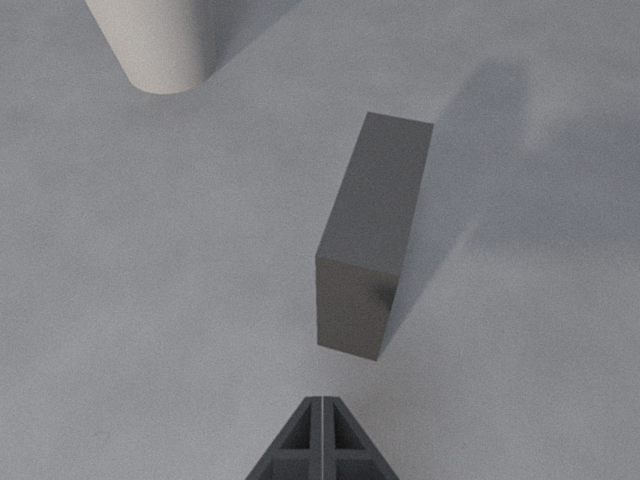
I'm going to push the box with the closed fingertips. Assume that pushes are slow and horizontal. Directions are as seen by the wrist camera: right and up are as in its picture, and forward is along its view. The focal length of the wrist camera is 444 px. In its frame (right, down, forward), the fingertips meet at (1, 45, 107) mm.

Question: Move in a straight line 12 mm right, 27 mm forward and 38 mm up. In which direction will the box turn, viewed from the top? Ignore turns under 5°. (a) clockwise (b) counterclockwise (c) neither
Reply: c
